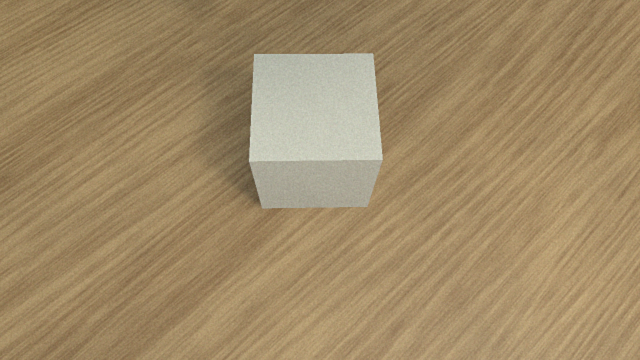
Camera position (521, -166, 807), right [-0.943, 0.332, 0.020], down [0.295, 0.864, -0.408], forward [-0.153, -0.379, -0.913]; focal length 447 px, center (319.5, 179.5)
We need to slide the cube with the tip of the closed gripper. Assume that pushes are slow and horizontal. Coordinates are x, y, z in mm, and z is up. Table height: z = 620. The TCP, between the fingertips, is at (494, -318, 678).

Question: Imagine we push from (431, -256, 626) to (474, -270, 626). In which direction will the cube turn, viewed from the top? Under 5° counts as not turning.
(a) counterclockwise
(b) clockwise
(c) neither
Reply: a
